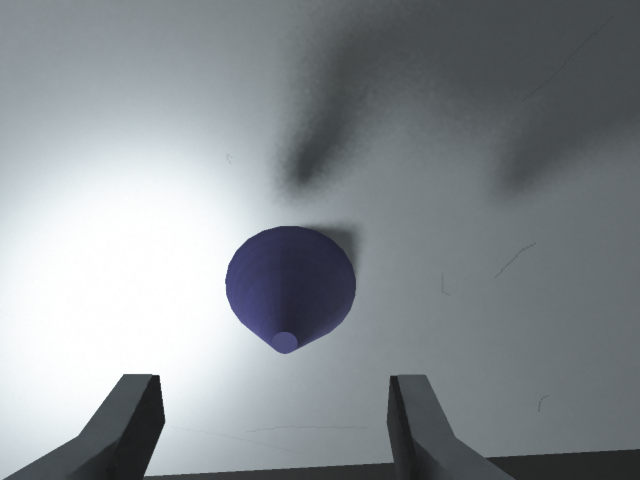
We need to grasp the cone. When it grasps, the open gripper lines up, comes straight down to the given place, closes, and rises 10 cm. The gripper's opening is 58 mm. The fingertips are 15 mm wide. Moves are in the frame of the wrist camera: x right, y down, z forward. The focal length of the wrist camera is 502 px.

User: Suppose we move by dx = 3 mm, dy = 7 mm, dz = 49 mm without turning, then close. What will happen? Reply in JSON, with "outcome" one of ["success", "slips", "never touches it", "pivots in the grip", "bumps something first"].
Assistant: {"outcome": "never touches it"}

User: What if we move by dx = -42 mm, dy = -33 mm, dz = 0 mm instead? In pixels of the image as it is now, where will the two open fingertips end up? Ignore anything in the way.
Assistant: (1, 270) and (226, 271)

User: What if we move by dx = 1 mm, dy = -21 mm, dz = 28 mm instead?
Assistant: (194, 303) and (379, 304)
